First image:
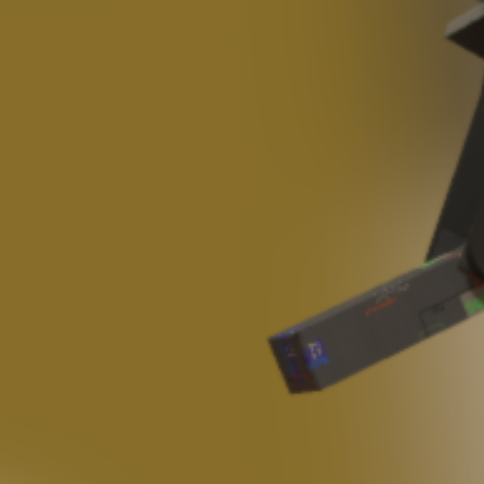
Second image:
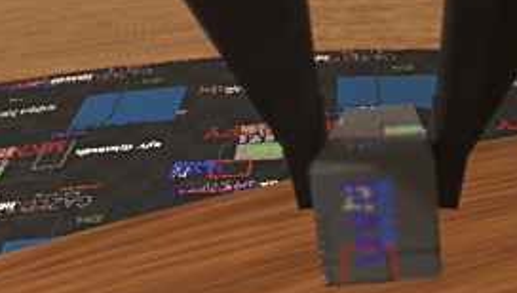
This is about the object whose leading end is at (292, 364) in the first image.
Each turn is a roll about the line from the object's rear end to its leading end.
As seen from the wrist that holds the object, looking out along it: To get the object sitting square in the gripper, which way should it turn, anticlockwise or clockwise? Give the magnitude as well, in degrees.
5° clockwise
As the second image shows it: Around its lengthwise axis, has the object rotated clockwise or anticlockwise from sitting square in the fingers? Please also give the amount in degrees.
5° anticlockwise
